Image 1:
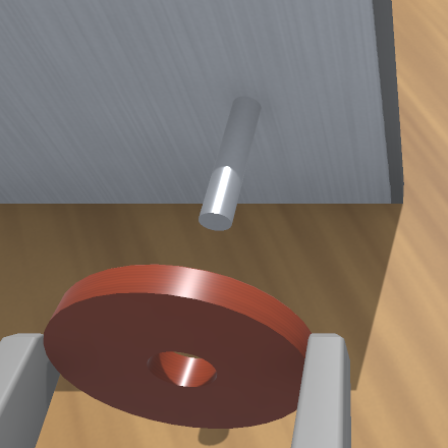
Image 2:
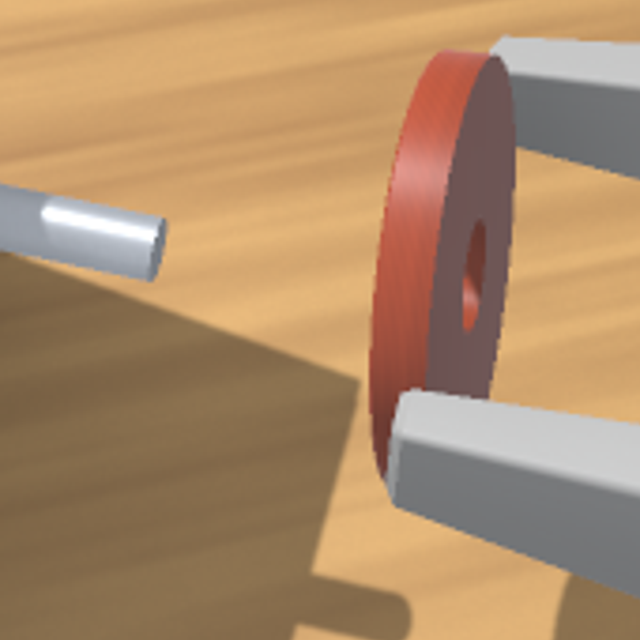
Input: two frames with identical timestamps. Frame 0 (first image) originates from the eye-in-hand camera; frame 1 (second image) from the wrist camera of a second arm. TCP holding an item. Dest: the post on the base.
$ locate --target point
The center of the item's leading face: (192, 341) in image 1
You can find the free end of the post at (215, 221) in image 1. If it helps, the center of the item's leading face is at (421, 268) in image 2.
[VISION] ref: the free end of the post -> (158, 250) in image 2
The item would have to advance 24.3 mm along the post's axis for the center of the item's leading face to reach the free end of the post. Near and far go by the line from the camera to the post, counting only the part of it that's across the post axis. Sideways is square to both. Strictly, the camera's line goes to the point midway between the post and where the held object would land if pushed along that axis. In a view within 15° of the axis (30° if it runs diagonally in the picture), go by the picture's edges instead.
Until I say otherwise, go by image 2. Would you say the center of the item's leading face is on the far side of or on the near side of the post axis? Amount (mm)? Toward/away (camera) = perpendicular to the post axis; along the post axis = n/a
0 mm
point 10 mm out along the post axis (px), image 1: (202, 269)
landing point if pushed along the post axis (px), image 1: (225, 215)
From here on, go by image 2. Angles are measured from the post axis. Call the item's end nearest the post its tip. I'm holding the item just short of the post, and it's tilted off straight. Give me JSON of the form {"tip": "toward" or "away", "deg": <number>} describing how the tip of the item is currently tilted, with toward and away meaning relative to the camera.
{"tip": "away", "deg": 6.9}
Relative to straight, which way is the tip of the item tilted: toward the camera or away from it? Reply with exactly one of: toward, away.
away
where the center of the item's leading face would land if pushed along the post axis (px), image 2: (165, 214)
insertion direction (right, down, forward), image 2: [-0.97, -0.18, 0.16]
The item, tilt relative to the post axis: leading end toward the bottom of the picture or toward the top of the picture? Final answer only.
down
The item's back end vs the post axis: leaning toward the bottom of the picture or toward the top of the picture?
up
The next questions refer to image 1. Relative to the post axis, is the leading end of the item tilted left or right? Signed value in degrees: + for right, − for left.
4.4
